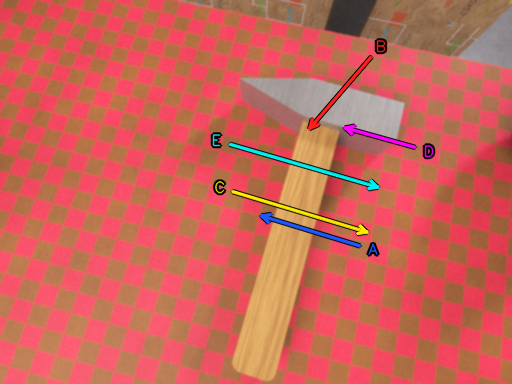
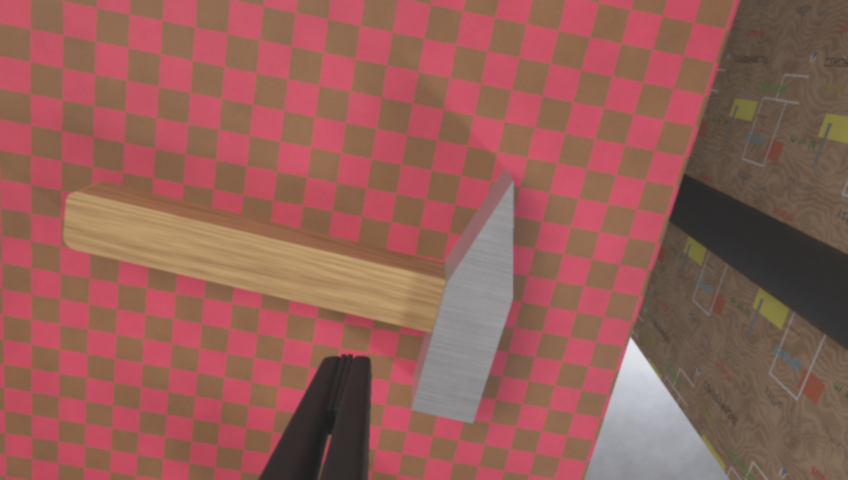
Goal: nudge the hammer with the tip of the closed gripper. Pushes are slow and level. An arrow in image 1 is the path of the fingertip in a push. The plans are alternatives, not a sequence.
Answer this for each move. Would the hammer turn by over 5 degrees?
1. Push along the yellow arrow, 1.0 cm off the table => Yes.
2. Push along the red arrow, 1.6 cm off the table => Yes.
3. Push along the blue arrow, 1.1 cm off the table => Yes.
